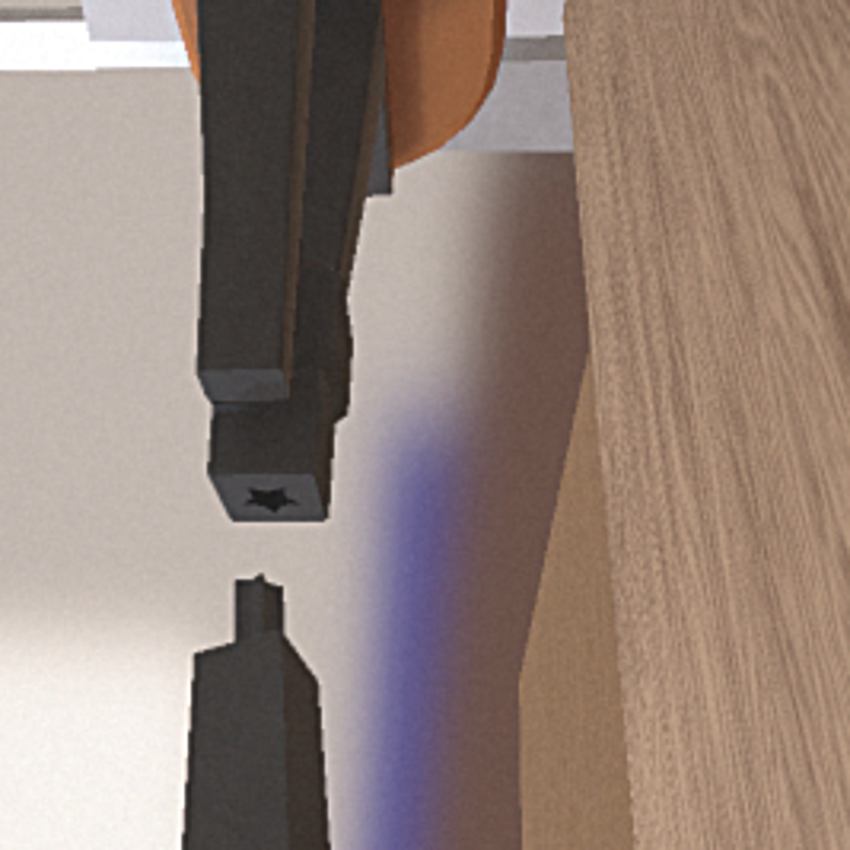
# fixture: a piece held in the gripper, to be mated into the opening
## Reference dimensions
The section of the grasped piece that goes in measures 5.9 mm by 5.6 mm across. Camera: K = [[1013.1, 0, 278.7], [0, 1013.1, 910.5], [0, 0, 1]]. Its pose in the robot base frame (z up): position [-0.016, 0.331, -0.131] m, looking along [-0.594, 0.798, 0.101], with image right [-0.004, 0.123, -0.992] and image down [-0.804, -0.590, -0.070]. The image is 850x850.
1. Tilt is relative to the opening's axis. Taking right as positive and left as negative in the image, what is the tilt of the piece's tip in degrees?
-3.7°
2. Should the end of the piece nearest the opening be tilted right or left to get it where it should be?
right
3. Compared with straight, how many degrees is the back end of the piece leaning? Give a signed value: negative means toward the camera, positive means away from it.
-18.5°
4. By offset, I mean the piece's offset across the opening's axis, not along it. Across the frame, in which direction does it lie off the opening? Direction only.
left
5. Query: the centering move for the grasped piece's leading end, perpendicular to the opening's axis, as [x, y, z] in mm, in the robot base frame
[-0.7, 0.8, -0.6]
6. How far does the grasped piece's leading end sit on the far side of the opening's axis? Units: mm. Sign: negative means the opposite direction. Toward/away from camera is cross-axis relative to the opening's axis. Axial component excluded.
-1
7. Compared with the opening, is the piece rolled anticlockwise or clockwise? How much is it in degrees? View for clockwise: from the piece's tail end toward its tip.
Unclear from this view: probably between 7.0 deg clockwise and 23.0 deg anticlockwise. A closer look or another angle would help.
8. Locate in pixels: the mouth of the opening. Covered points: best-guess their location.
(270, 499)
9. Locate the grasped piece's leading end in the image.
(257, 588)
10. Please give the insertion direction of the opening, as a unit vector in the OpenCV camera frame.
[0.07, -1.00, 0.04]
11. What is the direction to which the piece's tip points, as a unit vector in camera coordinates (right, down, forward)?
[-0.01, -0.94, 0.35]
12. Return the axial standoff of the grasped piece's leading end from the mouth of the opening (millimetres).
11 mm
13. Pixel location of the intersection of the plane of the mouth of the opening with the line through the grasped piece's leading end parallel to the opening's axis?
(263, 495)
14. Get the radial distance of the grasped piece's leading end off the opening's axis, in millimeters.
1 mm
